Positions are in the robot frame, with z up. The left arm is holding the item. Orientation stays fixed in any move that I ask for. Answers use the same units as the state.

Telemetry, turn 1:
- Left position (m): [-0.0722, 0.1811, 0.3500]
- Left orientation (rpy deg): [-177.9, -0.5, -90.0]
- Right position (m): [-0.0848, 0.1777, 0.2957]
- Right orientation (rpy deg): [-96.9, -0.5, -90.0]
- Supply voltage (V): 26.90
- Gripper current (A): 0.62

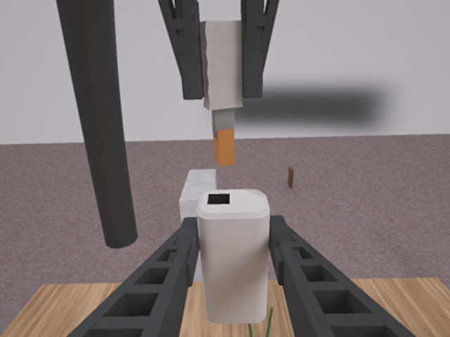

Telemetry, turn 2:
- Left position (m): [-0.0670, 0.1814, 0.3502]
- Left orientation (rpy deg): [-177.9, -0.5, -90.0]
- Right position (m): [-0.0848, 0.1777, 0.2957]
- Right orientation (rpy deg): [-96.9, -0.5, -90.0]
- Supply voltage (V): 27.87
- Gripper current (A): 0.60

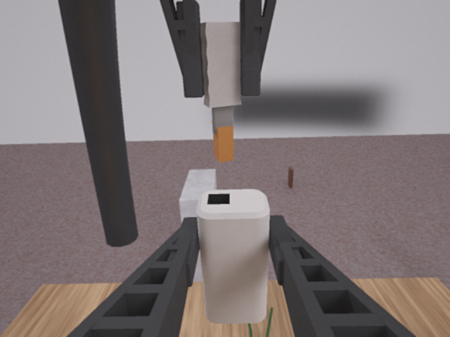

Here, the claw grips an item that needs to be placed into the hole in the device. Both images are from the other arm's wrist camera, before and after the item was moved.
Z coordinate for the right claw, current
0.2957
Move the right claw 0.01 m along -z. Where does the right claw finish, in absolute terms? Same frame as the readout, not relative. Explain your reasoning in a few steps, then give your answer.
Now at [-0.0848, 0.1777, 0.2957]
Move by [0.0000, 0.0000, -0.0100]
x: -0.0848 + 0.0000 = -0.0848
y: 0.1777 + 0.0000 = 0.1777
z: 0.2957 - 0.0100 = 0.2857
Answer: [-0.0848, 0.1777, 0.2857]
